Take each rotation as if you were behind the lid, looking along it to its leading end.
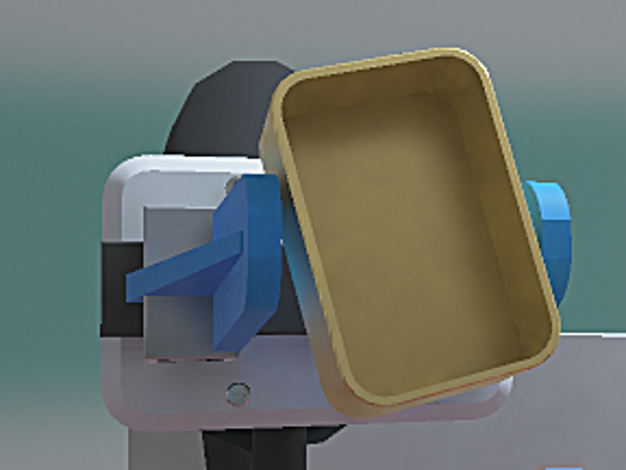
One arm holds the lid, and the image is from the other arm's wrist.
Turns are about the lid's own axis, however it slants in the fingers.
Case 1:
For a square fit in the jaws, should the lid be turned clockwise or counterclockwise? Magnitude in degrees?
counterclockwise, 13°
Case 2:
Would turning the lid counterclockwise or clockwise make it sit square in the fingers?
counterclockwise
